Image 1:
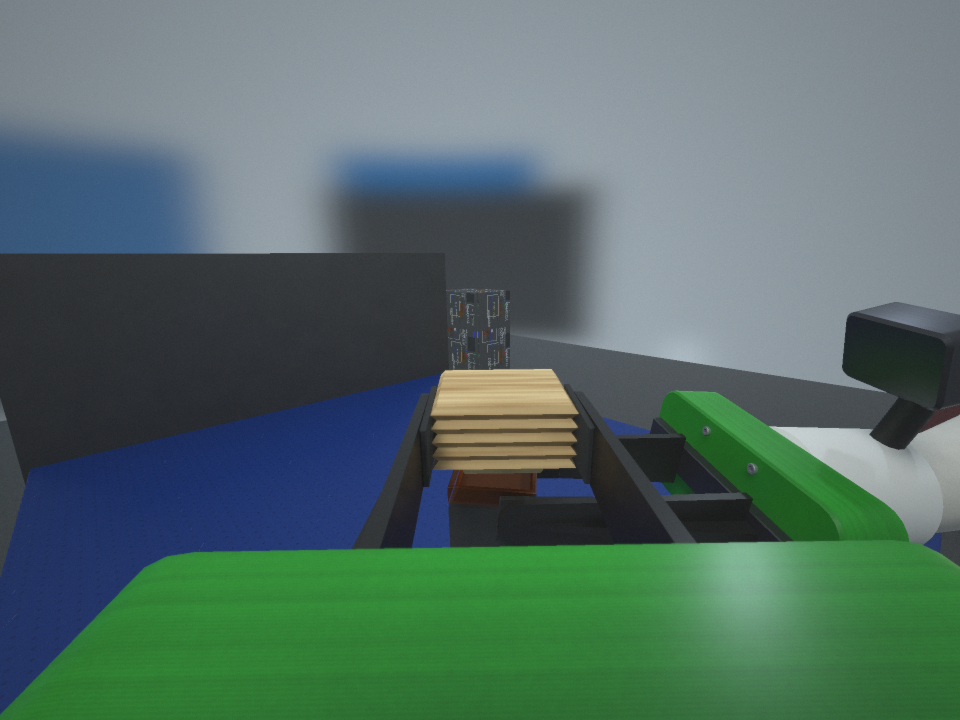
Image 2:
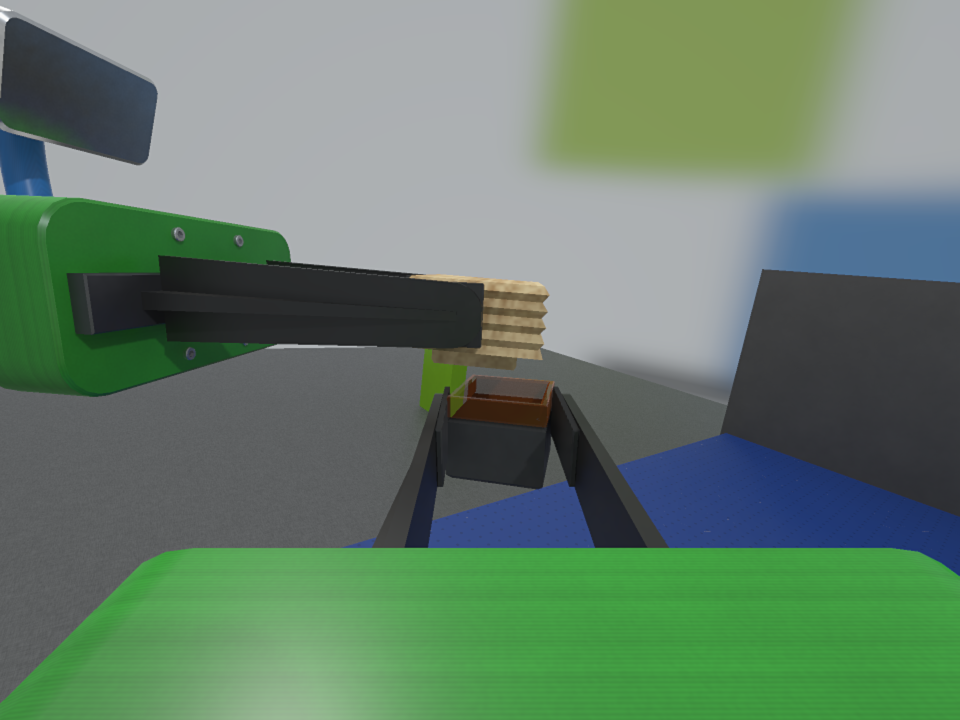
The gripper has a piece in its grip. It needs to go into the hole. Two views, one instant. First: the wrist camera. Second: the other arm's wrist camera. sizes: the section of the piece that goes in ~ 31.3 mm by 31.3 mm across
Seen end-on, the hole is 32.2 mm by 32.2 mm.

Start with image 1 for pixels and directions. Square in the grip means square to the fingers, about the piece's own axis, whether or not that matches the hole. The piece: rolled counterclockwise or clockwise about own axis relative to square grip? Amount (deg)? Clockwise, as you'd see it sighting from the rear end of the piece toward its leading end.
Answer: 0 degrees

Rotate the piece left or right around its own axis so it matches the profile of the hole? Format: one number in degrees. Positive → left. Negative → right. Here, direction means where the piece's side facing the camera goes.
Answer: 8

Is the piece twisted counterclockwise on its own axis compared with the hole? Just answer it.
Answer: yes

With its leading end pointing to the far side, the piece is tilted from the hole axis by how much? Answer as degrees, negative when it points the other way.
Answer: -3

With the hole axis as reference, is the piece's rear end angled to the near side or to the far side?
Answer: far side

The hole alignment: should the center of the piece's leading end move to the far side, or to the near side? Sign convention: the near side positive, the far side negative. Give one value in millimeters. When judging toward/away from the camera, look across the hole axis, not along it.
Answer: -11.4

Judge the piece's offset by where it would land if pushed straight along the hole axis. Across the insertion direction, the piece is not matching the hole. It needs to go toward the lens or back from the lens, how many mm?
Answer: Back from the lens, 11.4 mm.
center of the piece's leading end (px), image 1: (500, 455)
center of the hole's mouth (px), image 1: (495, 465)
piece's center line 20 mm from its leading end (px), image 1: (500, 411)
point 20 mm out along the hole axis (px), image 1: (495, 426)
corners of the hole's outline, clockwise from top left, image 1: (467, 445), (531, 449), (529, 488), (454, 483)
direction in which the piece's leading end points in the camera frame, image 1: [0.01, 0.96, 0.27]
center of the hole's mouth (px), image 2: (504, 388)
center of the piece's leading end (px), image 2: (477, 358)
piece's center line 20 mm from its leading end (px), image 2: (481, 308)
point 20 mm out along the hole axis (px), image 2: (506, 339)
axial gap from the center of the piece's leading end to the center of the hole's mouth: 12.3 mm
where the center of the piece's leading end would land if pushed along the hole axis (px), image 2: (476, 387)
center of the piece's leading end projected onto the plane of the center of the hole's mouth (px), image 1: (500, 479)
